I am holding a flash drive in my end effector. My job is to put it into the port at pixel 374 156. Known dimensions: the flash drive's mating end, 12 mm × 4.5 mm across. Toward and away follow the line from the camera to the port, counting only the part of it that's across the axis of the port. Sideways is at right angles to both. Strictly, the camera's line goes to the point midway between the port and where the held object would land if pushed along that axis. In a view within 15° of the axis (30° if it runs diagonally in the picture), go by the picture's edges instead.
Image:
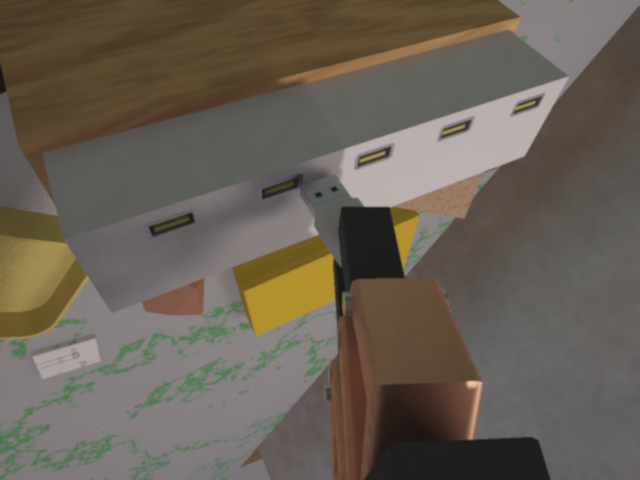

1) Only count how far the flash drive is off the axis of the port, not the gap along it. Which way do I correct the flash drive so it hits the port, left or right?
right
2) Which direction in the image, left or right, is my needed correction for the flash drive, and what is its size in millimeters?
Right, 19 mm
